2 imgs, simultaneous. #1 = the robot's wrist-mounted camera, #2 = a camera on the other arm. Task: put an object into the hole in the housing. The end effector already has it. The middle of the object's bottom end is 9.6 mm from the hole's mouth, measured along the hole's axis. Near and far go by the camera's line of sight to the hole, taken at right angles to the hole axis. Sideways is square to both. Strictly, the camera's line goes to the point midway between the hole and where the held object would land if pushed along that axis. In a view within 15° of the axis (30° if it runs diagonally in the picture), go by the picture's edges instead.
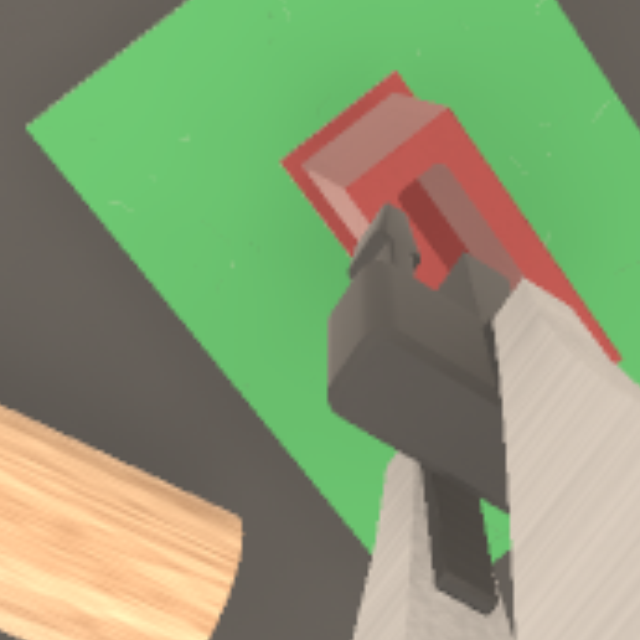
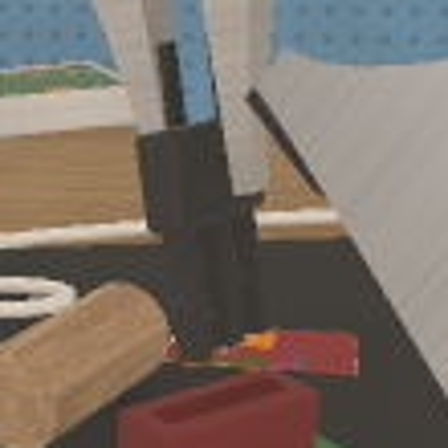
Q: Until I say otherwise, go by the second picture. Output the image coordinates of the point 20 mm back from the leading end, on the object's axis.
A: (212, 248)
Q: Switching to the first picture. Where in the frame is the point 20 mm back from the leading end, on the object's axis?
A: (485, 353)
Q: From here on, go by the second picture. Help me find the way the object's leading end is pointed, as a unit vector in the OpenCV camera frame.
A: [0.16, 0.97, 0.18]
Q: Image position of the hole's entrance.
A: (220, 399)
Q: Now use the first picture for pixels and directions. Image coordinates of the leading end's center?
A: (469, 286)
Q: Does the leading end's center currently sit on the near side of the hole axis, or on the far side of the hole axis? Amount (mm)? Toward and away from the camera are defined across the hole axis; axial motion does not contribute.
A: 5.2 mm to the near side
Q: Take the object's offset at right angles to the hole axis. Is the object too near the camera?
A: Yes
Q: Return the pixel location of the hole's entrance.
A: (489, 277)
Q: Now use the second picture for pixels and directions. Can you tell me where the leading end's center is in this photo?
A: (225, 345)
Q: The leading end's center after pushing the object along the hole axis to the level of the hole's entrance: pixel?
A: (223, 388)
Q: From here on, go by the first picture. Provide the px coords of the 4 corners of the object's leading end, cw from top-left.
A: (386, 201), (581, 323), (548, 367), (354, 248)
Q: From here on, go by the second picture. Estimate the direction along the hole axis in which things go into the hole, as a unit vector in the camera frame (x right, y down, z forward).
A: [0.02, 0.92, 0.40]
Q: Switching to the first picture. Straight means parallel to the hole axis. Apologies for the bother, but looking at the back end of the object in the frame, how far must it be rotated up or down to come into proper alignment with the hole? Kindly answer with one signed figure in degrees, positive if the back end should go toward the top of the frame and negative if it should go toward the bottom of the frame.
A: +14°
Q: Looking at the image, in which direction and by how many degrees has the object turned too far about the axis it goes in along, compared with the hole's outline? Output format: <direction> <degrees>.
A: counterclockwise 22
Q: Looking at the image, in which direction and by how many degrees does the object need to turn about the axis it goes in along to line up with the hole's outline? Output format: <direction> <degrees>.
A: clockwise 22
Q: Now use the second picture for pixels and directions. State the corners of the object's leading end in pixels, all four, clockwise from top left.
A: (177, 361), (243, 330), (271, 329), (206, 361)
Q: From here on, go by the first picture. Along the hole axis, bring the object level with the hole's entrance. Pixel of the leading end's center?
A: (445, 271)
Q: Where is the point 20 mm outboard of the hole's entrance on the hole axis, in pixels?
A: (545, 310)
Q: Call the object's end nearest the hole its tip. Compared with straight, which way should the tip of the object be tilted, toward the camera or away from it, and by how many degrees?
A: Toward the camera, 5°
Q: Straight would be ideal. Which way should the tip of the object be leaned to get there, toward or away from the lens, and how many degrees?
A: Toward the lens, 5°
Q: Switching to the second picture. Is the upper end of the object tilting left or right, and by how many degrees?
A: Left, 10 degrees
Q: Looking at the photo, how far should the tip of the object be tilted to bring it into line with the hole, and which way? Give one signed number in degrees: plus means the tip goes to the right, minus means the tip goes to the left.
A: -10°
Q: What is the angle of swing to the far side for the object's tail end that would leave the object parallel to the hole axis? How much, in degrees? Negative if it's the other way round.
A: -11
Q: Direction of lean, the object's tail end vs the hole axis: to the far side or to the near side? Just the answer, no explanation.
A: far side
